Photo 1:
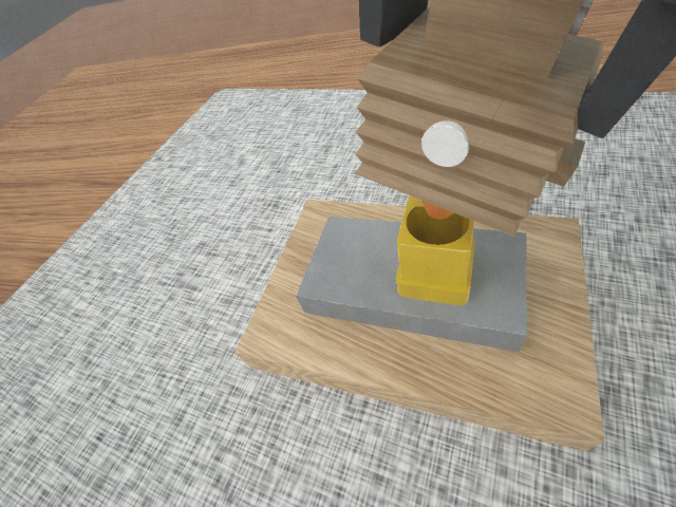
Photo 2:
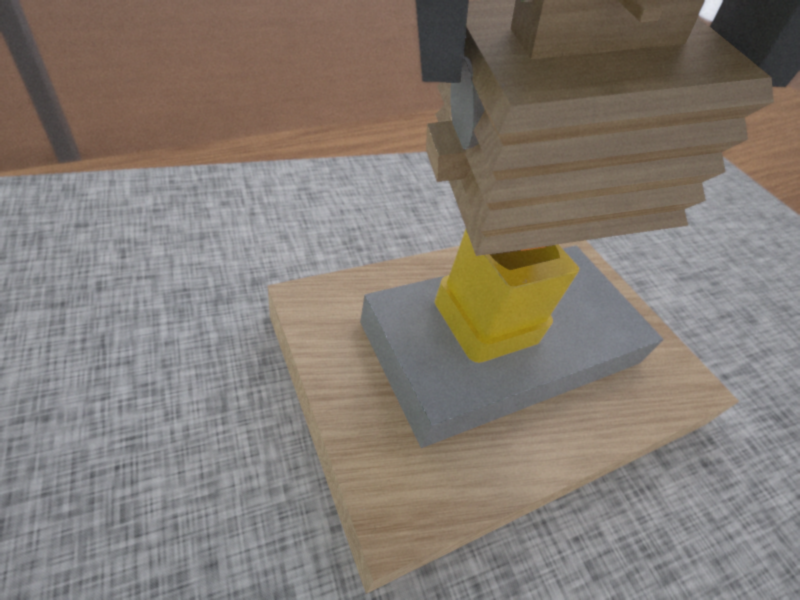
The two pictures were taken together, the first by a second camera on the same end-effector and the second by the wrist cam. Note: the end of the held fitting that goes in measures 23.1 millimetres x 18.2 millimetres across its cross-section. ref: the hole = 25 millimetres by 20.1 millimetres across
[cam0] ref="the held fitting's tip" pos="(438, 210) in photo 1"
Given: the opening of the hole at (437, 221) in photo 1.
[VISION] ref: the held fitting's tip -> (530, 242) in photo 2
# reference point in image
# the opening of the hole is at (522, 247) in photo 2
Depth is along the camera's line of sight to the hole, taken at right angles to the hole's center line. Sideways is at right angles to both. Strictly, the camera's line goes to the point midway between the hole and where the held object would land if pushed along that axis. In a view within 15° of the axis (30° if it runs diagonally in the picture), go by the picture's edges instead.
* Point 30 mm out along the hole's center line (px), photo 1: (439, 161)
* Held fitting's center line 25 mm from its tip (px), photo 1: (453, 161)
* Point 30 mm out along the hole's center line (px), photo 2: (561, 167)
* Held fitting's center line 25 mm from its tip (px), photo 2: (550, 178)
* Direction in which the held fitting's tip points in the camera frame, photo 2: [0.01, 0.59, 0.81]
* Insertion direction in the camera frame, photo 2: [-0.16, 0.65, 0.75]
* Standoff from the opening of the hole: 3.9 mm
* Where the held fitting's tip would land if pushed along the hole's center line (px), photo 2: (525, 252)
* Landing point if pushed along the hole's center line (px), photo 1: (437, 217)
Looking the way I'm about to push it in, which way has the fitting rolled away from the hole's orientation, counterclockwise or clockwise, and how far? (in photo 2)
Clockwise, 14°.
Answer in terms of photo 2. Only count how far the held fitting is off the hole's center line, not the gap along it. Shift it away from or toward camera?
Away
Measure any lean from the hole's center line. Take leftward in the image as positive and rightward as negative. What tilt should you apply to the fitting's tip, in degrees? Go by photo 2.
6°
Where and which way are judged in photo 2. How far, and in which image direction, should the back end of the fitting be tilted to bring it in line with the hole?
6° to the right
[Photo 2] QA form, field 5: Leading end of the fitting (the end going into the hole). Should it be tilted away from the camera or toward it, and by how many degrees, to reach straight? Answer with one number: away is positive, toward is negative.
-9°
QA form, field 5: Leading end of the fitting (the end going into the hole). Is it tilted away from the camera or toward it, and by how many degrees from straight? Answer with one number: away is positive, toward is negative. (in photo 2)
9°
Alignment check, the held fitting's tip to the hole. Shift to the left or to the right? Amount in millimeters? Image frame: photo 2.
Left, 1.5 mm
